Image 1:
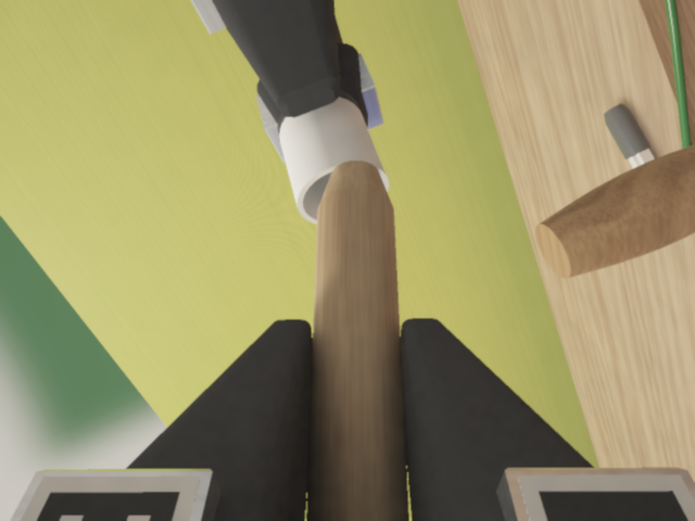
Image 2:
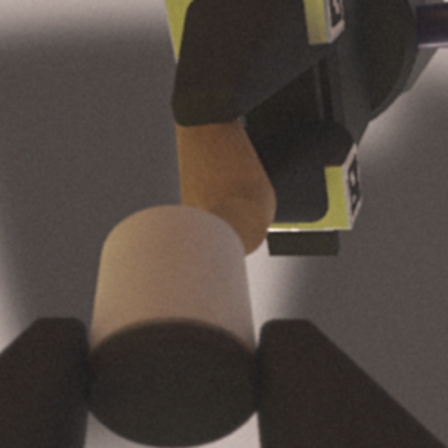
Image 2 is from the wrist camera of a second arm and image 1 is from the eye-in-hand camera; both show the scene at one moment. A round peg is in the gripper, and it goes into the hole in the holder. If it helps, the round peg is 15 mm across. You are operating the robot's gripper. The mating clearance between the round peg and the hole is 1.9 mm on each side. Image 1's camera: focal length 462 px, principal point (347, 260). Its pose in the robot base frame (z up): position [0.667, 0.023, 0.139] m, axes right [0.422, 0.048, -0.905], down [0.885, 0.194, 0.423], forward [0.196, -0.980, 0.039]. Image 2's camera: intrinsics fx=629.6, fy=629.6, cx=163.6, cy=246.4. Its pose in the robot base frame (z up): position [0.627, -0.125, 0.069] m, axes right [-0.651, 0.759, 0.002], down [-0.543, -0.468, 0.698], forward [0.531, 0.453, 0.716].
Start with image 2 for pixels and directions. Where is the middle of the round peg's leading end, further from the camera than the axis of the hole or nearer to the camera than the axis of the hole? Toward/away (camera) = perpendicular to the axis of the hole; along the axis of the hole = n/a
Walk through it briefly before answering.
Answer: Image 2: tip at (234, 229), hole at (173, 263)
Image 1: tip at (355, 175), hole at (343, 196)
Let g be the gap along the axis, d the offset away from image 2's camera, and s the offset to the right in image 2
s ≈ 9.4 mm
In image 2 it looks 5.1 mm out along the axis: 0.66 g - 0.75 d + 0.06 s = 5.1
In image 1 it looks 3.7 mm across the axis (right is positive): -1.0 d + 0.02 s = 3.7
Solving: g = 2.9 mm, d = -3.5 mm
=> Nearer
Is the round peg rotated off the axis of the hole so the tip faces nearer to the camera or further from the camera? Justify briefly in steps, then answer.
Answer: Tip at (234, 229)
50 mm back along its center line: (211, 141)
If it were straight, that would be at (217, 80)
The difference has a component of 56.3 px further from the camera
At about 4.21 px/mm, that's 56.3 / 4.21 = 13.4 mm
Its rear end leans asin(13.4 / 50) = 16° that way, so its tip points nearer to the camera
=> Nearer
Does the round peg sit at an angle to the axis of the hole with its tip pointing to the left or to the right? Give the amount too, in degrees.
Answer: Right, 2°
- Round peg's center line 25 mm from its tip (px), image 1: (356, 288)
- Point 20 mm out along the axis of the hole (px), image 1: (368, 271)
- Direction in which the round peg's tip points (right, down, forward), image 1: [0.00, -0.90, 0.44]
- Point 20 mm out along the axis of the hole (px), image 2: (173, 186)
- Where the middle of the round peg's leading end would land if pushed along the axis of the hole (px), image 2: (236, 241)
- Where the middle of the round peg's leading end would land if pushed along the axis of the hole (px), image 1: (351, 165)
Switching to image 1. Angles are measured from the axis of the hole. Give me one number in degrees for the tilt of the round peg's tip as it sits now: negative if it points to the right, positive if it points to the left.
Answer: -16°
